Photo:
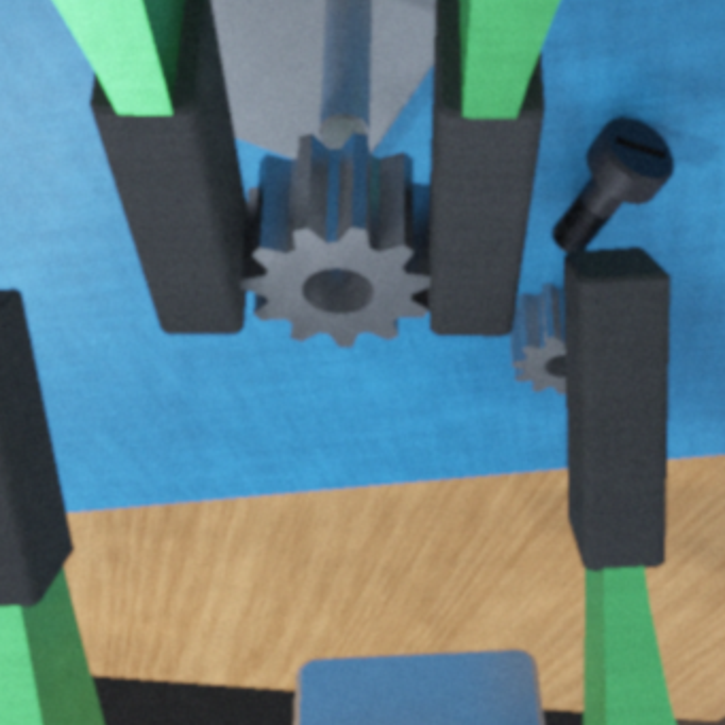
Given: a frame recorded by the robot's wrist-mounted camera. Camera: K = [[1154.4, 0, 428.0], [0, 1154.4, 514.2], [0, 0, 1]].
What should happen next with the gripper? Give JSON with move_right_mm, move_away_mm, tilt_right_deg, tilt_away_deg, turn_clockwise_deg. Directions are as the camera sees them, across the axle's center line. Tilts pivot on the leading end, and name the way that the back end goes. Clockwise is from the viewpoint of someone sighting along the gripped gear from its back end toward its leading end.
{"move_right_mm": 0.2, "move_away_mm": 4.6, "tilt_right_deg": 0, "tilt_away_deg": 0, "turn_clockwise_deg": 0}

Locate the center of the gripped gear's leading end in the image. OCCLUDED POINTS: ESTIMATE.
[341, 200]

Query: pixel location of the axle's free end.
[344, 135]

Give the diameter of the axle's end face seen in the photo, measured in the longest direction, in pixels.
44

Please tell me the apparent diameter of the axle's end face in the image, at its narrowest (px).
32

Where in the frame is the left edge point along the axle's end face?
[322, 134]

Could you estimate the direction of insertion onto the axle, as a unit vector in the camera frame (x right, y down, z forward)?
[-0.01, -0.89, 0.45]

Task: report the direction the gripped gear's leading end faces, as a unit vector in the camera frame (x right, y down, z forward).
[-0.01, -0.89, 0.45]

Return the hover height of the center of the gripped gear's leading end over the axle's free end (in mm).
15.6

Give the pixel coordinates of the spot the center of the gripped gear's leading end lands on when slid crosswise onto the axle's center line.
[341, 224]

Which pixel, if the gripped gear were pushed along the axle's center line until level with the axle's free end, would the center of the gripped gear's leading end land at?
[343, 109]
